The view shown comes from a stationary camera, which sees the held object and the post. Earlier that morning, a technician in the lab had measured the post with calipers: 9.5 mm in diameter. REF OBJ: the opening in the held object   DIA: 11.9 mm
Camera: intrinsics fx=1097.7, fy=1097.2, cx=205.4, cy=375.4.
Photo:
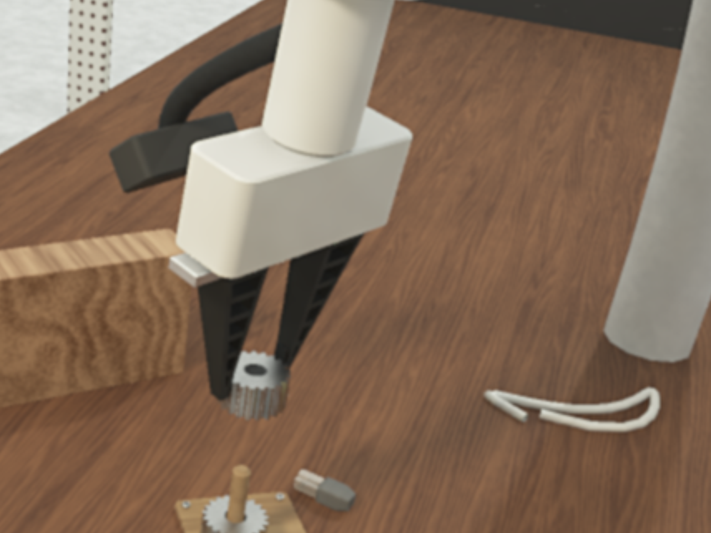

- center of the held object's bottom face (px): (251, 400)
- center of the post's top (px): (242, 468)
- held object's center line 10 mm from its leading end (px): (253, 384)
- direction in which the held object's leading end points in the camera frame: [-0.09, 0.84, 0.53]
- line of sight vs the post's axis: 53 deg
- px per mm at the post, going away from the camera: 1.2
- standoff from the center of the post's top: 39.6 mm
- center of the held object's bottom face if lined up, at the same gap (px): (250, 405)
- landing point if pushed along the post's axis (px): (242, 463)
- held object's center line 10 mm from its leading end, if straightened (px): (253, 384)

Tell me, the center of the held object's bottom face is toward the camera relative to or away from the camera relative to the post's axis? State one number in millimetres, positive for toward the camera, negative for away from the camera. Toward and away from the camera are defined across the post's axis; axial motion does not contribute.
-4.4

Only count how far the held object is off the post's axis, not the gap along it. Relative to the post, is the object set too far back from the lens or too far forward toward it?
Too far back from the lens, 4.4 mm.
